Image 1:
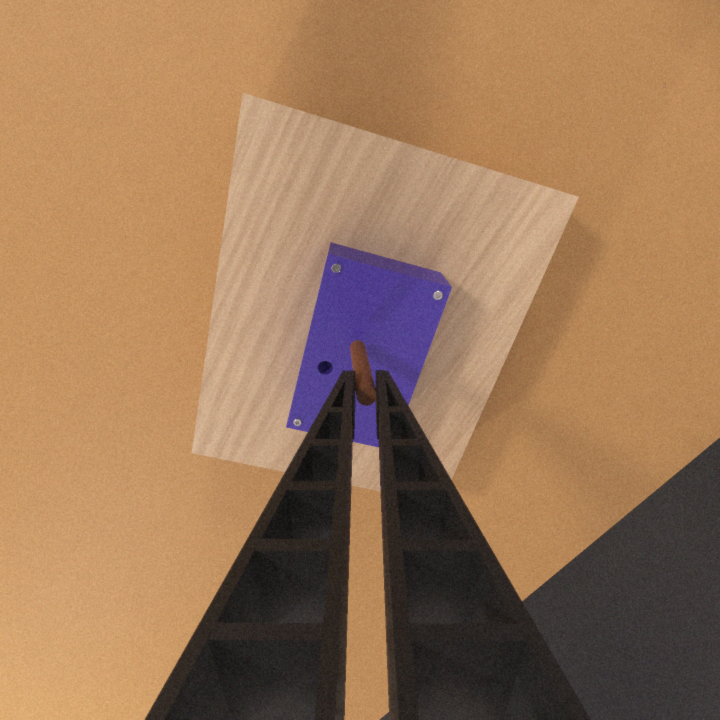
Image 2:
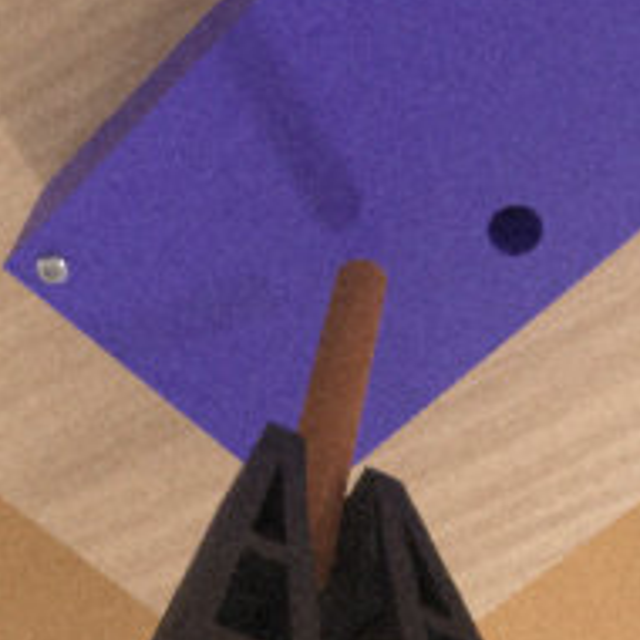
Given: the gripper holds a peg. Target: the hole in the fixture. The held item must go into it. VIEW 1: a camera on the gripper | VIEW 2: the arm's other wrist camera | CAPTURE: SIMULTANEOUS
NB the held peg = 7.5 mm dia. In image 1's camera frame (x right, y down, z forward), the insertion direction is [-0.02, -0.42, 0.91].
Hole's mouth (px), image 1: (325, 367)
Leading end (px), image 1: (357, 347)
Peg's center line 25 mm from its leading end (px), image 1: (360, 363)
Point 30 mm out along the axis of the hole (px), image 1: (321, 396)
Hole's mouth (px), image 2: (515, 230)
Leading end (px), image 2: (361, 281)
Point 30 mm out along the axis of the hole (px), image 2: (529, 329)
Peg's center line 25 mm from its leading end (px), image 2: (338, 380)
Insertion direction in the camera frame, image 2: [0.06, -0.52, 0.85]
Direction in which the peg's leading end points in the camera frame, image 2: [0.15, -0.58, 0.80]
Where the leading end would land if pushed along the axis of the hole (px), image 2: (362, 258)
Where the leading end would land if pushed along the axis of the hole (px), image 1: (357, 341)

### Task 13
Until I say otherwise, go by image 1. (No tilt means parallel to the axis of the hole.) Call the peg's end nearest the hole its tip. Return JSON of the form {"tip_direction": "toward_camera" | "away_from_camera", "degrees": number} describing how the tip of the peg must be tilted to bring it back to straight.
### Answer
{"tip_direction": "toward_camera", "degrees": 6}

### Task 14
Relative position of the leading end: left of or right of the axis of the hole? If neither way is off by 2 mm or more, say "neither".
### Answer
Right

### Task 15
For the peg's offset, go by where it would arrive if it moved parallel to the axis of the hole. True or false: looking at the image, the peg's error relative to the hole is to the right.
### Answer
True

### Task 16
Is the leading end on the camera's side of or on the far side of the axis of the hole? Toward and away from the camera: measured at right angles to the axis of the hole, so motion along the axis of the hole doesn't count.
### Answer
Camera's side

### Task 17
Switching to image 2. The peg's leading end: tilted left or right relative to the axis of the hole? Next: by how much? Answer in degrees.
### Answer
5 degrees right

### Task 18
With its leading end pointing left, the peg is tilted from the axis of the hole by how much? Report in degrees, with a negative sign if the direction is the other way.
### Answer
-5
